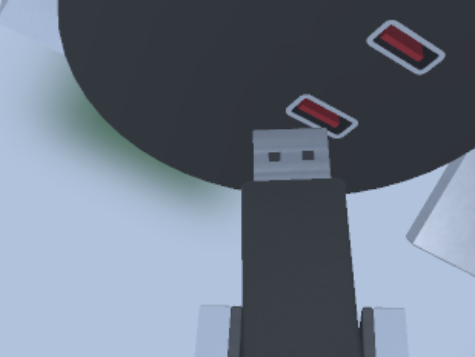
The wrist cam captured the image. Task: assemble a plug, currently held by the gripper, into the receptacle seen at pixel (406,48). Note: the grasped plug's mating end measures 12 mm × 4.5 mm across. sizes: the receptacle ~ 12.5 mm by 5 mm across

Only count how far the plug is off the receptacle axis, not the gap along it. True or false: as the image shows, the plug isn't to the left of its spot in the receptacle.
False
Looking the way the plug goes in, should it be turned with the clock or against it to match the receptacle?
With it
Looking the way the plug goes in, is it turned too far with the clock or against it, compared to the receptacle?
Against it
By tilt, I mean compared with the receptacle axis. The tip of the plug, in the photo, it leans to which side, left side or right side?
left
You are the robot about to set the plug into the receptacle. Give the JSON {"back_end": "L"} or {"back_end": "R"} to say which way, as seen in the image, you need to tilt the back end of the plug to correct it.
{"back_end": "L"}
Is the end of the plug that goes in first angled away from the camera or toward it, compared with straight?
toward
